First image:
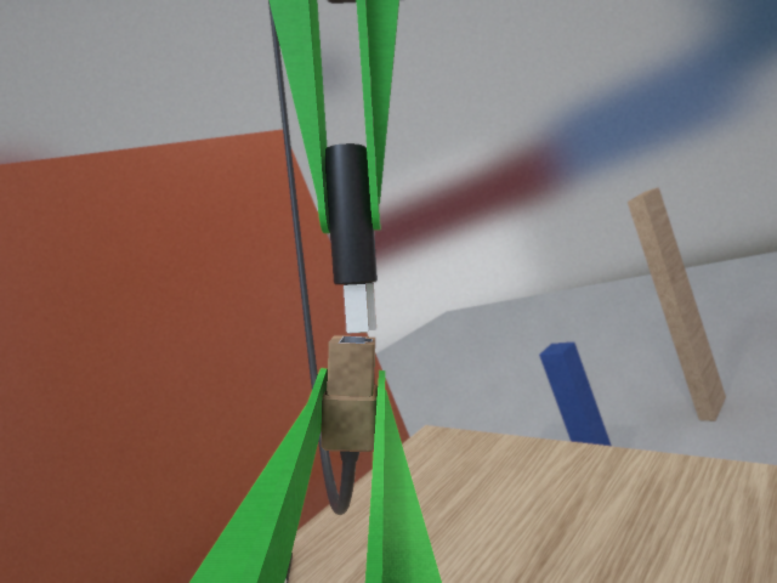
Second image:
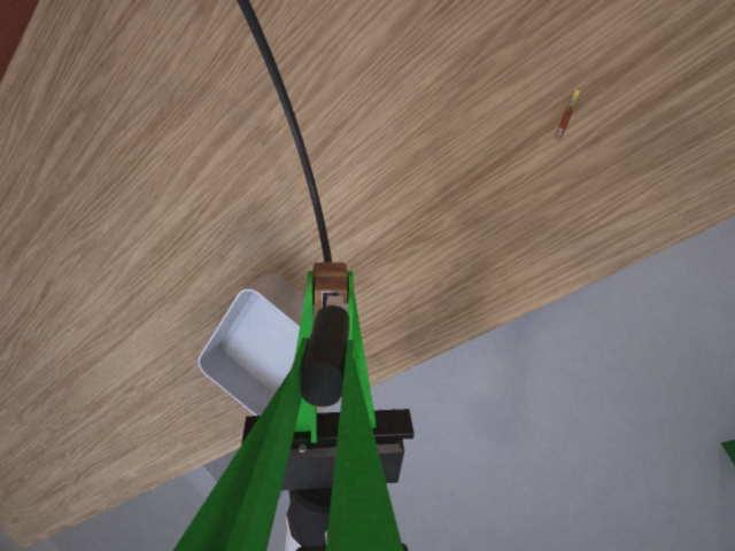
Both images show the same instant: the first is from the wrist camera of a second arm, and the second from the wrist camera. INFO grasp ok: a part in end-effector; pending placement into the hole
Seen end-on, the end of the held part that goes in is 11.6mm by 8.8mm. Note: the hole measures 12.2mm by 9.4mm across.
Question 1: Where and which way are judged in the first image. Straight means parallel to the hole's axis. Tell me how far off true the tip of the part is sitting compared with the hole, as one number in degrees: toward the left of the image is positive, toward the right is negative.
-6°
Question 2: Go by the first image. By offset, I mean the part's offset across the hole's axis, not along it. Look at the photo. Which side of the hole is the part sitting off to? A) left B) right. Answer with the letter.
B
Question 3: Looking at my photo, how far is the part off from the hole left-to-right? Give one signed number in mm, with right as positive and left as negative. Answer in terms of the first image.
+2 mm
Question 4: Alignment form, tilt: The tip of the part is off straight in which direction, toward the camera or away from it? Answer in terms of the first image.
The tip is off straight by 2° toward the camera.
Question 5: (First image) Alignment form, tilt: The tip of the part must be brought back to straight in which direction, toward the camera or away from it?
The tip must be brought back 2° away from the camera.
